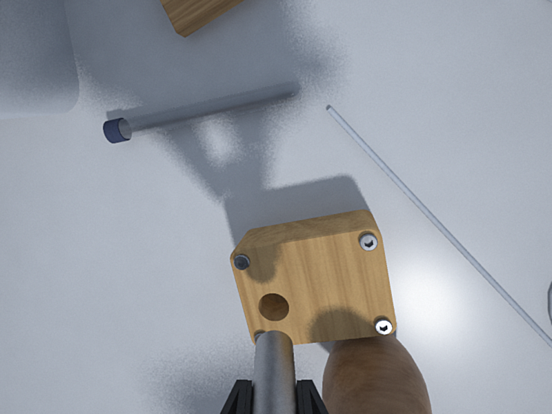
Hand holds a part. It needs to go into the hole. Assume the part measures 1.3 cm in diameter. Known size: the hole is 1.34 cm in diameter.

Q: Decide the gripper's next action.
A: Swing the part's back end 9 degrees left, pivoting on its tip. Move the part 4 mm left and 3 mm to the far side. Then push it straight in.
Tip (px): [274, 346]
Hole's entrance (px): [273, 307]
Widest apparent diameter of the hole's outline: 31 px
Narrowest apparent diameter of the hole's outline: 27 px
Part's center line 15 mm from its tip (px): [274, 378]
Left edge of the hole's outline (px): [258, 302]
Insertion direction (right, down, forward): [0.15, -0.25, 0.96]
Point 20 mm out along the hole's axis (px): [265, 335]
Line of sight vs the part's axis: 37 degrees
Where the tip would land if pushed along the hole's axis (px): [284, 304]
